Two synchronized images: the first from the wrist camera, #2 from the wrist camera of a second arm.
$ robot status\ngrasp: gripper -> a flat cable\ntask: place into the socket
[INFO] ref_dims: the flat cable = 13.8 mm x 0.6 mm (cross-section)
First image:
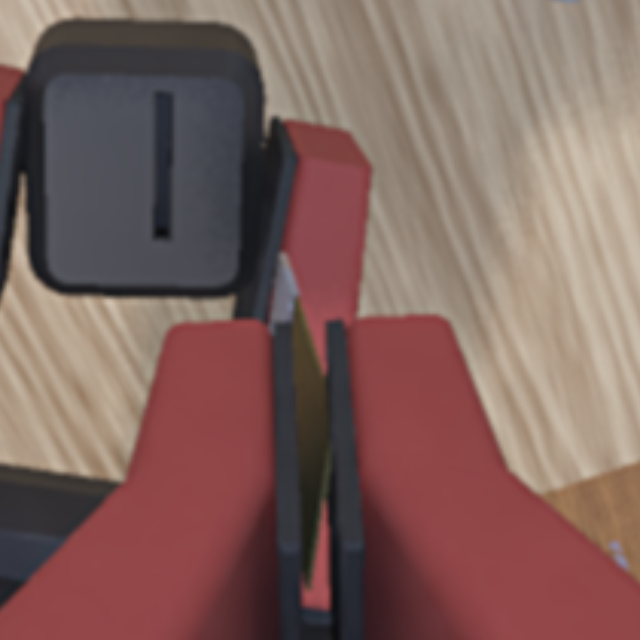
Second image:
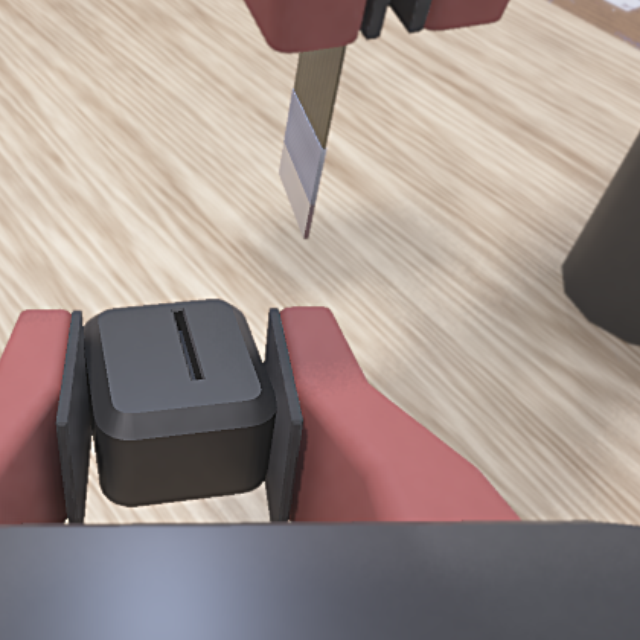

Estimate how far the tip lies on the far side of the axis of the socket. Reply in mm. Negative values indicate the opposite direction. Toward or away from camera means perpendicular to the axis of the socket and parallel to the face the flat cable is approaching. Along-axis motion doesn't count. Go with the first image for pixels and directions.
+8.2

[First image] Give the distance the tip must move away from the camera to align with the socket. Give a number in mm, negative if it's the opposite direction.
-8.2

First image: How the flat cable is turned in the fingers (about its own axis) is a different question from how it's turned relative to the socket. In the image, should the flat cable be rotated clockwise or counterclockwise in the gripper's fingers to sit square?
counterclockwise

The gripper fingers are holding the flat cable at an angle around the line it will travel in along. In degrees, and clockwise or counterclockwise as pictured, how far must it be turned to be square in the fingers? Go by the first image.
8.9 degrees, counterclockwise

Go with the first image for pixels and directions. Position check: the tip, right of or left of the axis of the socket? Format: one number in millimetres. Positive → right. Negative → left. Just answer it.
+8.9

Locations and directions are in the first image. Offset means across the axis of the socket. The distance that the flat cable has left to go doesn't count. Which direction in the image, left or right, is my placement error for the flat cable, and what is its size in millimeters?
Right, 8.9 mm

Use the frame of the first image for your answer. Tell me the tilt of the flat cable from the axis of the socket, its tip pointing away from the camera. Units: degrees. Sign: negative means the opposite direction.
-0.2

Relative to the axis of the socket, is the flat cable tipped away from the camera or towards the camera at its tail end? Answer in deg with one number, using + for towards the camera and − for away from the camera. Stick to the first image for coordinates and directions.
-0.2

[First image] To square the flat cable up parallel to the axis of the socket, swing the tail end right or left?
Left

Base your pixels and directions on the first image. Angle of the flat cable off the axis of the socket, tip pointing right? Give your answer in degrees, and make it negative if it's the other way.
-2.3

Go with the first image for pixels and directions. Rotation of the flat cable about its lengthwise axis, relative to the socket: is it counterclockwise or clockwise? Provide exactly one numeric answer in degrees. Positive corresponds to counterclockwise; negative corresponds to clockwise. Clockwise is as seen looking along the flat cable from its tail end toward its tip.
-4.7

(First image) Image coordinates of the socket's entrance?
[163, 168]

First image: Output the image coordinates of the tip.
[272, 328]

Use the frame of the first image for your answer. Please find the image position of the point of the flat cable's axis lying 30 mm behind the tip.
[316, 483]

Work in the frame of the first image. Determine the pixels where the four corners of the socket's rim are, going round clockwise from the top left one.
[157, 95], [170, 95], [168, 238], [155, 238]

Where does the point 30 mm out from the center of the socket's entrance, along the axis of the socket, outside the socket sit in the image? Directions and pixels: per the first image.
[163, 268]

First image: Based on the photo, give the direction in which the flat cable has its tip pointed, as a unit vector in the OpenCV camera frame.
[-0.10, -0.44, 0.89]

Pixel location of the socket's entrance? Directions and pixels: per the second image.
[187, 342]

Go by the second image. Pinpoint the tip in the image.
[292, 204]

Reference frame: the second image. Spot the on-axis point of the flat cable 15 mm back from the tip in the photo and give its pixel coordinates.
[317, 67]

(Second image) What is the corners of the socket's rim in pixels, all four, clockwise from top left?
[173, 310], [182, 309], [202, 377], [192, 378]

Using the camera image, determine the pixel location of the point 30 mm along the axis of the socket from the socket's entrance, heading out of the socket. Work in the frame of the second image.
[195, 136]

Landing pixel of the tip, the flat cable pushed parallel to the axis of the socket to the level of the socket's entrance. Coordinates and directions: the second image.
[269, 369]

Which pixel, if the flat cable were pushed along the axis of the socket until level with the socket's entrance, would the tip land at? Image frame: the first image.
[257, 239]

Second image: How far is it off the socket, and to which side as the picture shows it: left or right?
11.3 mm to the right

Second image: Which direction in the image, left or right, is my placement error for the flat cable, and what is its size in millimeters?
Right, 11.3 mm
